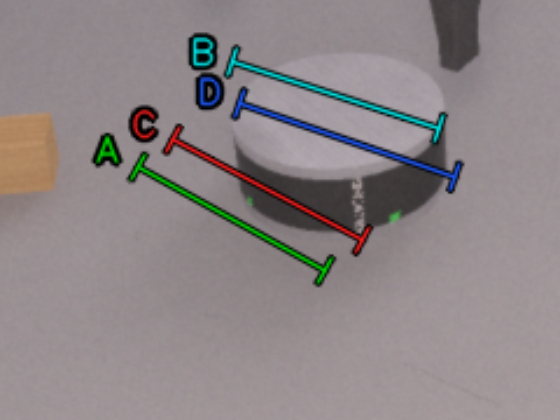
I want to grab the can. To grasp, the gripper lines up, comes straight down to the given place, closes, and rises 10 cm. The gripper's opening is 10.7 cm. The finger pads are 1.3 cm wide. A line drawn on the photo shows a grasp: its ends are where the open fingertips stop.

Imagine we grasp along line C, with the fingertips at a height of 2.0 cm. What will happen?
It slips out as the fingers close.
